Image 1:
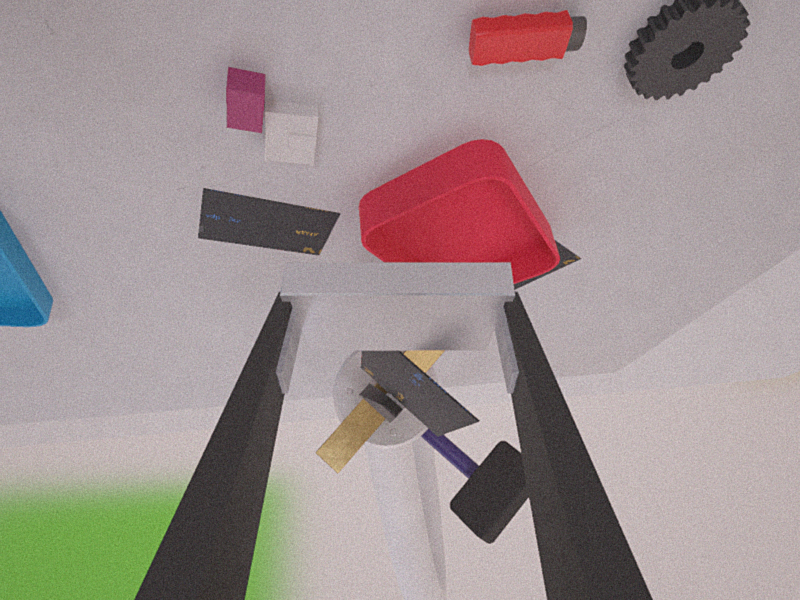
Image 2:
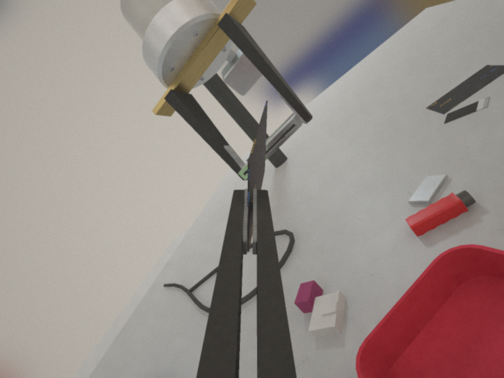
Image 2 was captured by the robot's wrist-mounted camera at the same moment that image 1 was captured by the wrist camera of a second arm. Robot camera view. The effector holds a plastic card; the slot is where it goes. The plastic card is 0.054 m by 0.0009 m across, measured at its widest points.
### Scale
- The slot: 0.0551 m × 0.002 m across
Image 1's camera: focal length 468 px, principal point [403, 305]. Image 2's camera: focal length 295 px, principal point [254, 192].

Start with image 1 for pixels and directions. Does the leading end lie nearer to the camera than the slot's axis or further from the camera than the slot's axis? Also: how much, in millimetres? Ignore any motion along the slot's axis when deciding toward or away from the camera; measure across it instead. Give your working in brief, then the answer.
Image 1: leading end at [420, 369], slot at [398, 340]
Image 2: leading end at [265, 137], slot at [268, 150]
Let g be the gap along the axis, d the offset away from image 1's camera, and s the offset to the right in image 1
s ≈ 7.9 mm
In image 1 it looks 10.7 mm out along the axis: 0.43 g - 0.9 d + 0.05 s = 10.7
In image 2 it looks -6.5 mm across the axis (right is positive): 0.98 d + 0.18 s = -6.5
Solving: g = 7.0 mm, d = -8.1 mm
So: 8.1 mm nearer

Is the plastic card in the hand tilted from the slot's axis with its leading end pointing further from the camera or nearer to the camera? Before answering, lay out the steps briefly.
Leading end at [420, 369]
50 mm back along its center line: [406, 390]
If it were straight, that would be at [416, 412]
The difference has a component of 20.2 px further from the camera
At about 2.15 px/mm, that's 20.2 / 2.15 = 9.4 mm
Its tail end leans asin(9.4 / 50) = 11° that way, so its leading end points nearer to the camera
So: nearer

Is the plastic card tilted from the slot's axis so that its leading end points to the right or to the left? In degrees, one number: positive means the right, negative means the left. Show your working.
Leading end at [420, 369]
50 mm back along its center line: [406, 390]
If it were straight, that would be at [416, 412]
The difference has a component of 11.4 px to the left
At about 2.22 px/mm, that's 11.4 / 2.22 = 5.1 mm
Its tail end leans asin(5.1 / 50) = 6° that way, so its leading end points to the right
So: +6

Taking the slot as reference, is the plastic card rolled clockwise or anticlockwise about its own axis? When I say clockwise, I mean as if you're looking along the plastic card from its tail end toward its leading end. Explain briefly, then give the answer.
Across its leading end, its midline runs from [366, 323] to [476, 418]
Matched to the slot, that would run from [347, 367] to [490, 371]
So it's rolled about 40° anticlockwise
So: anticlockwise

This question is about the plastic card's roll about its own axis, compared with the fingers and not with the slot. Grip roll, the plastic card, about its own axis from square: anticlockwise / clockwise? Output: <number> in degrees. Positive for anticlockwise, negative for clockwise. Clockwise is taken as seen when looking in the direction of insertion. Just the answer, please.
0

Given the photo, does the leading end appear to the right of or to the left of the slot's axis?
right

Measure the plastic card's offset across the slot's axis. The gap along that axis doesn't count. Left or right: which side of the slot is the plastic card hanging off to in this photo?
right
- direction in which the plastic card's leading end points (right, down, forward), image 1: [0.10, -0.32, -0.94]
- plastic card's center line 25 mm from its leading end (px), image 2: [261, 153]
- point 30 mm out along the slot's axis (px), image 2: [260, 162]
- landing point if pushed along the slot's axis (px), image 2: [267, 135]
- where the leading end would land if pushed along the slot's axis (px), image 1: [420, 362]

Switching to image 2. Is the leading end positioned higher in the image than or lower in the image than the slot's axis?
higher

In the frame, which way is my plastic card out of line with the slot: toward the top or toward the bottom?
top
